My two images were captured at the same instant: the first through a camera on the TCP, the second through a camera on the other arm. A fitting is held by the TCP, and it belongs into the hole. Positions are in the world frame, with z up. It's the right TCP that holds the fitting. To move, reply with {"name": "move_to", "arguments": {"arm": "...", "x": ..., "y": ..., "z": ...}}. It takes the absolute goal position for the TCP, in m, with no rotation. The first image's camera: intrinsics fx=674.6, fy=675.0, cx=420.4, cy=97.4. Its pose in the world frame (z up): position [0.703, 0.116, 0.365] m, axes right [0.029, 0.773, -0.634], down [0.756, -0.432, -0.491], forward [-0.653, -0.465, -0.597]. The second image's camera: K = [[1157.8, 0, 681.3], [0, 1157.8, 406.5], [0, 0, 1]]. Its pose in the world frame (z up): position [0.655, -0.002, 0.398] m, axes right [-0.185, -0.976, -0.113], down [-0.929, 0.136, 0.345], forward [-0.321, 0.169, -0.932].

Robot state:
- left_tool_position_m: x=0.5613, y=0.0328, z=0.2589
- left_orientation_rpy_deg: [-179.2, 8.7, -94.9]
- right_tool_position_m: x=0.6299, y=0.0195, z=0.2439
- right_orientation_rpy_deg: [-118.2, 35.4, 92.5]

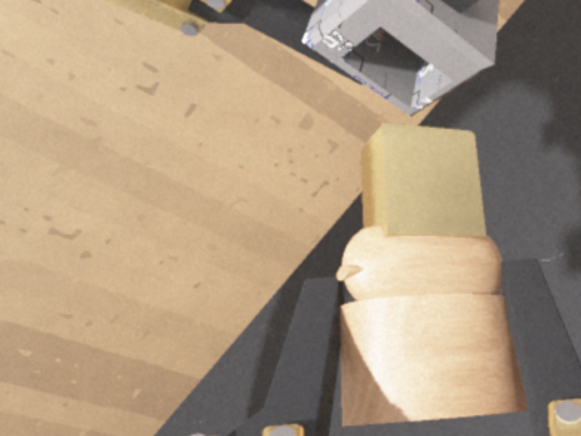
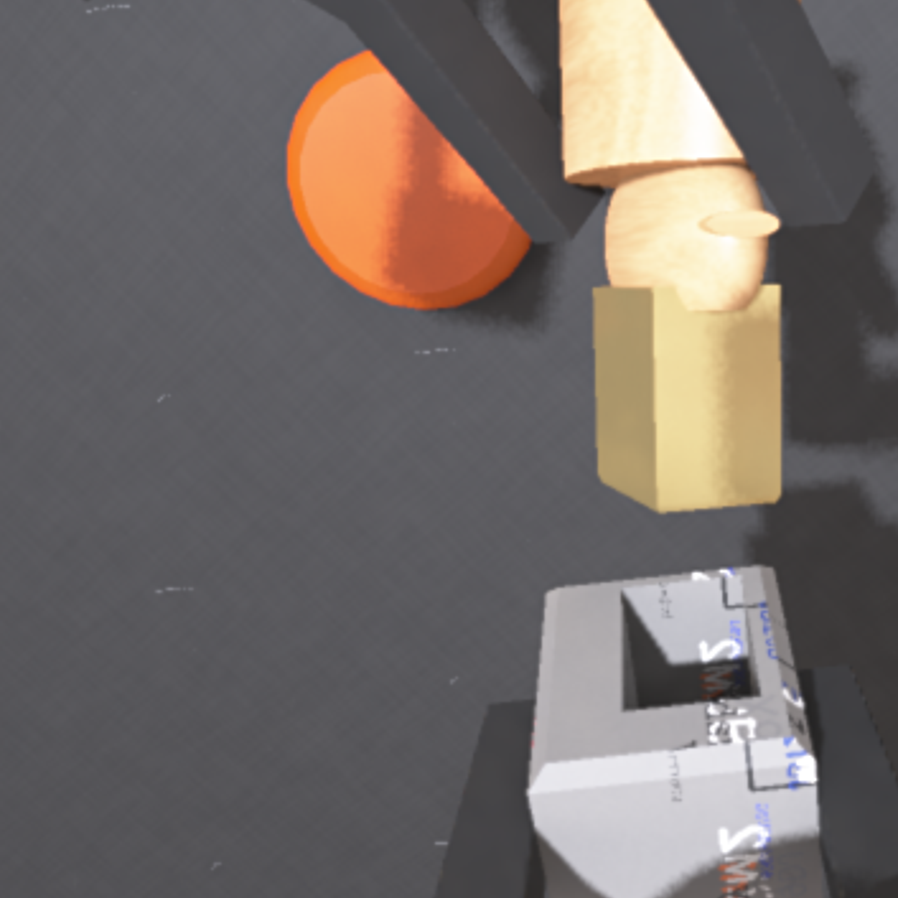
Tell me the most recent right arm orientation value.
[-118.2, 35.4, 92.5]
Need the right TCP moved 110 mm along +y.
{"name": "move_to", "arguments": {"arm": "right", "x": 0.6299, "y": 0.1295, "z": 0.2439}}
